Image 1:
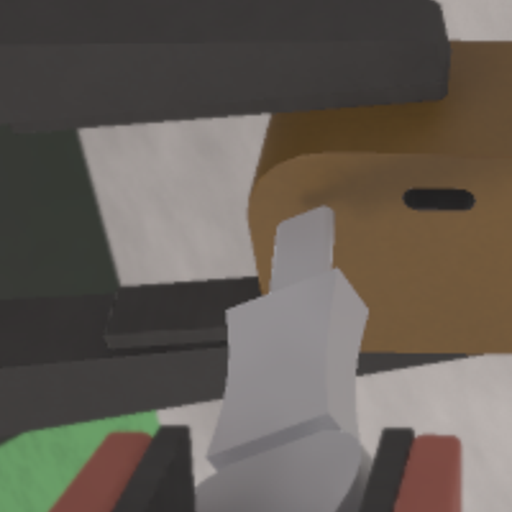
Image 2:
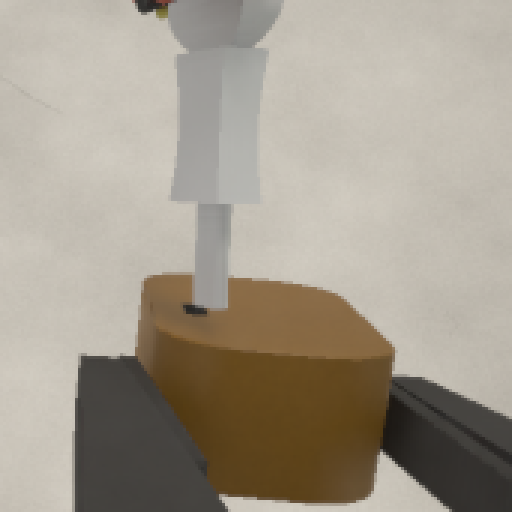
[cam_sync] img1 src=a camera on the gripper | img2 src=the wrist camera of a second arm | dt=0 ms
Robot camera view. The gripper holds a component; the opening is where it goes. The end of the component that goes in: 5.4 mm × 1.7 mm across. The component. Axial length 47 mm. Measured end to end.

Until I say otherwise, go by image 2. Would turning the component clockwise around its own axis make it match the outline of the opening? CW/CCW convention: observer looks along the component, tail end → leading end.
Yes
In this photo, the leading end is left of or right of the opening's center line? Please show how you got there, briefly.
Leading end at (209, 307), opening at (194, 309)
Gap along the axis ≈ 2.8 mm
Pushed straight in, it lands at (206, 332)
Its miss has a component of 14.3 px right
Scale that way ≈ 9.14 px/mm
Offset = 14.3 / 9.14 = 1.6 mm
Final answer: Right
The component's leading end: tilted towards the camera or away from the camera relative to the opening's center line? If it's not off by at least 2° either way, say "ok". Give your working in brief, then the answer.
If it were straight, the component would be seen about 78° from end-on
It's seen about 84° from end-on
Its tail end leans 84 - 78 = 6° away from the camera, so its leading end points towards the camera
Final answer: Towards
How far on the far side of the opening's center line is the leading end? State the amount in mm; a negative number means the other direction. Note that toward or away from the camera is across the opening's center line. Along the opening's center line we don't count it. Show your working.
Image 2: leading end at (209, 307), opening at (194, 309)
Image 1: leading end at (306, 220), opening at (439, 199)
Let g be the gap along the axis, d the offset away from image 2's camera, and s the offset to the right in image 2
s ≈ 1.6 mm
In image 2 it looks 0.4 mm out along the axis: 0.98 g + 0.21 d = 0.4
In image 1 it looks -11.0 mm across the axis (right is positive): 1.0 d + 0.03 s = -11.0
Solving: g = 2.8 mm, d = -11.0 mm
Final answer: -11.0
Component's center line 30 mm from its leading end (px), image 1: (281, 492)
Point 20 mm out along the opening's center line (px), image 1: (414, 375)
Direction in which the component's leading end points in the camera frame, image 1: [-0.10, -0.61, 0.79]
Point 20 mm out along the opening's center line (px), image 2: (215, 136)
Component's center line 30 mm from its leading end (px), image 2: (222, 18)
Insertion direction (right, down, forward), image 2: [-0.07, 0.97, 0.24]
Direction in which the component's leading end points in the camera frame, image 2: [-0.02, 0.99, 0.13]
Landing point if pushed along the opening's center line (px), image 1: (311, 198)
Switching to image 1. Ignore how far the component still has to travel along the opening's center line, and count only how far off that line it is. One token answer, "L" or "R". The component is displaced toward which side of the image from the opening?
L
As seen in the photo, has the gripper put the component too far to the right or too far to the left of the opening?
It has put it too far to the left.
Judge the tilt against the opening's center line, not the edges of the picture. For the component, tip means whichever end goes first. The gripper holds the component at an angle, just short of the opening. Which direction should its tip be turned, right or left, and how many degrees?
Right, 5 degrees
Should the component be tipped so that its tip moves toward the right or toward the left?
Its tip should move toward the right.
